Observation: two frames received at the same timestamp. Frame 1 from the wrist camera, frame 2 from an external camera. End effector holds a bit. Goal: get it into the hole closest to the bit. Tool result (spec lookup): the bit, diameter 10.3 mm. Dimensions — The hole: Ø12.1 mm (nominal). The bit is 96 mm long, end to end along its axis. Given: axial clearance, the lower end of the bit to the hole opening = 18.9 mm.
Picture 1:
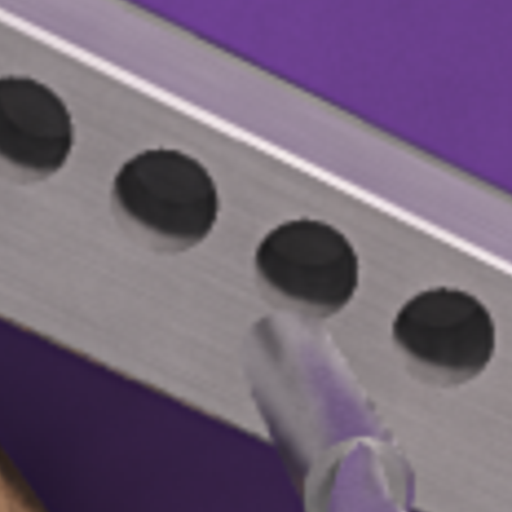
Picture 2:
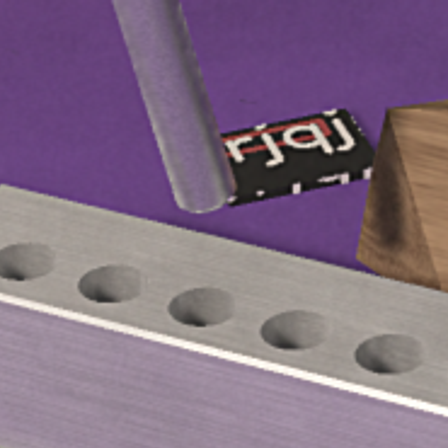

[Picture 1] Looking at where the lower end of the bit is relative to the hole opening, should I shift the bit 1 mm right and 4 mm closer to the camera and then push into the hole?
Not yet. Tilt the bit's tail end 11° left, pivoting on its leading end. Then make that move, and slide it straight in.
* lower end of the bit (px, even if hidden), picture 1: [284, 354]
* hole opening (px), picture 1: [305, 271]
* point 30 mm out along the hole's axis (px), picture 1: [297, 351]
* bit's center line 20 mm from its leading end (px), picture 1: [317, 413]
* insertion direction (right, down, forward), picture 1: [-0.04, -0.40, 0.92]
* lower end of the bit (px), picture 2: [208, 198]
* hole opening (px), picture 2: [203, 306]
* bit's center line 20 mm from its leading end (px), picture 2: [176, 97]
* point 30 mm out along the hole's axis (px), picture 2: [191, 153]
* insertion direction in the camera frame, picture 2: [0.04, 0.80, 0.61]
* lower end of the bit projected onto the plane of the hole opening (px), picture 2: [215, 293]
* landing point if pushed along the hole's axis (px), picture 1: [290, 303]
